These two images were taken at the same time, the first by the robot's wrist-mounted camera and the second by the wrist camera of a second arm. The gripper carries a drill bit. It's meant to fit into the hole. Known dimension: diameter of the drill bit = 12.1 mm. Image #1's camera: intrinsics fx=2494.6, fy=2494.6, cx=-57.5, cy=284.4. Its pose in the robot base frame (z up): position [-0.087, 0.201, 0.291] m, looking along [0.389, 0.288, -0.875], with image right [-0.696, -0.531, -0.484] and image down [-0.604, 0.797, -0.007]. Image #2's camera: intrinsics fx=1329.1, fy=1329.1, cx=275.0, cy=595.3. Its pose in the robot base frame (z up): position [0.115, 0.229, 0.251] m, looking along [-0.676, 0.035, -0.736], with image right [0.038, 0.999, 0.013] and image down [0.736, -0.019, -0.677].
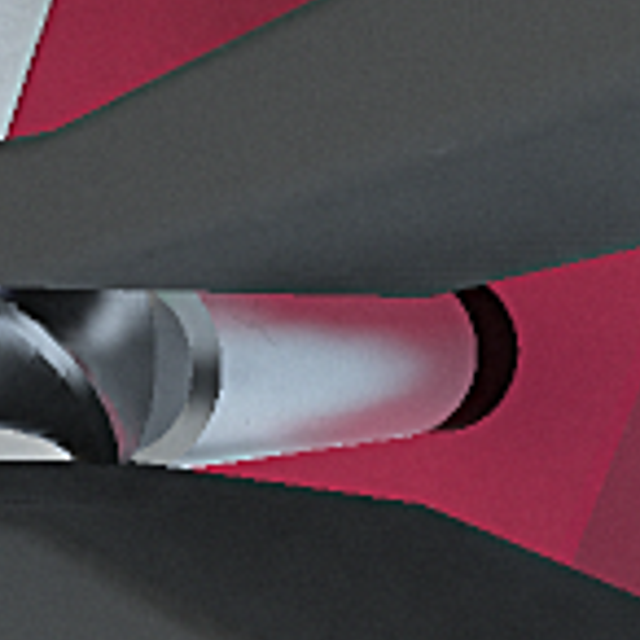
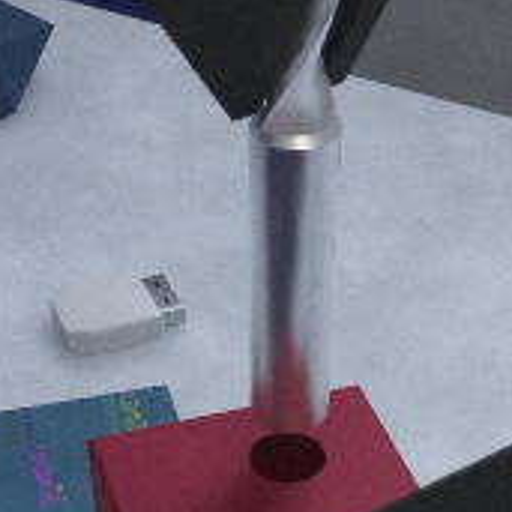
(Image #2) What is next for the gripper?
It's lined up and straight, so push it straight in.
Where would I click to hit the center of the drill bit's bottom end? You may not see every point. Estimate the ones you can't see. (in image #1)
(398, 351)
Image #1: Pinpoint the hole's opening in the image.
(436, 349)
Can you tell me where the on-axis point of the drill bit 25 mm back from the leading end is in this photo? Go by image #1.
(269, 358)
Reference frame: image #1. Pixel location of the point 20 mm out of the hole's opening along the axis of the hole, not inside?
(344, 354)
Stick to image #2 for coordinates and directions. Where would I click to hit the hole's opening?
(287, 456)
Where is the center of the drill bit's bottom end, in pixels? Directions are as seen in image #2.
(288, 413)
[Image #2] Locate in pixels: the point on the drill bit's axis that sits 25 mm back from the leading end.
(292, 274)
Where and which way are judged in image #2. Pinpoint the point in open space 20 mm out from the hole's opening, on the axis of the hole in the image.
(290, 354)
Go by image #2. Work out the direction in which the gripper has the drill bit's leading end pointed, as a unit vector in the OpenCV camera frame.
[-0.01, 0.68, 0.74]
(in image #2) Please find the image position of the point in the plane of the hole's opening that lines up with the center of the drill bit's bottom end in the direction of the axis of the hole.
(287, 456)
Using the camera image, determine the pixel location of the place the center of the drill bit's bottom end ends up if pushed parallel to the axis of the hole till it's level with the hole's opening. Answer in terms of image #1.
(436, 349)
